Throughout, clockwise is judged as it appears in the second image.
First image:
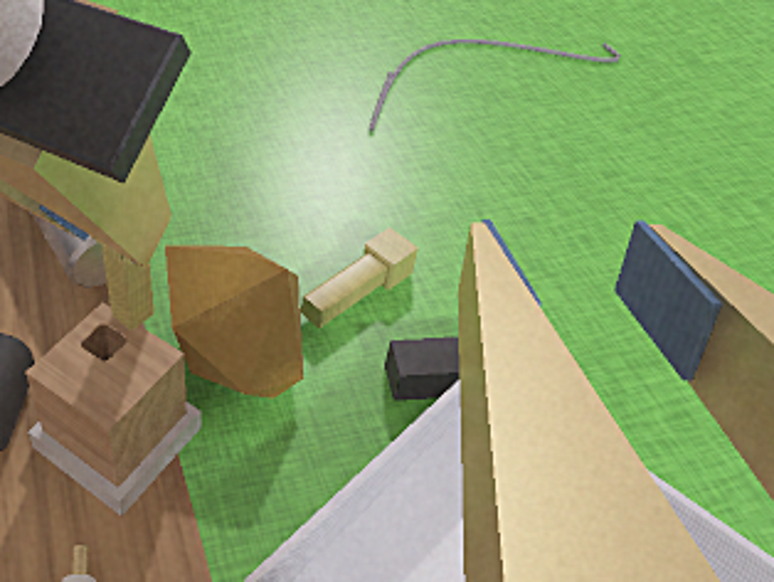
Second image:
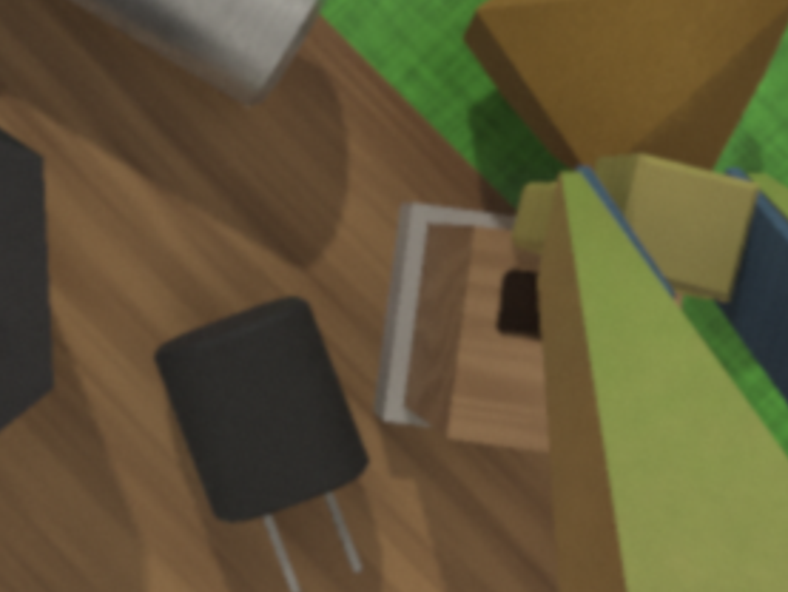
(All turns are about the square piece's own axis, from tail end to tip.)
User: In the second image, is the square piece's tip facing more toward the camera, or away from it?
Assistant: away
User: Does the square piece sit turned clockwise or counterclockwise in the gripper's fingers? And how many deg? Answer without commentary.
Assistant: 14.2 degrees clockwise
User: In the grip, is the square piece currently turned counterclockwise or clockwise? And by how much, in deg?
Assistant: 14.2 degrees clockwise
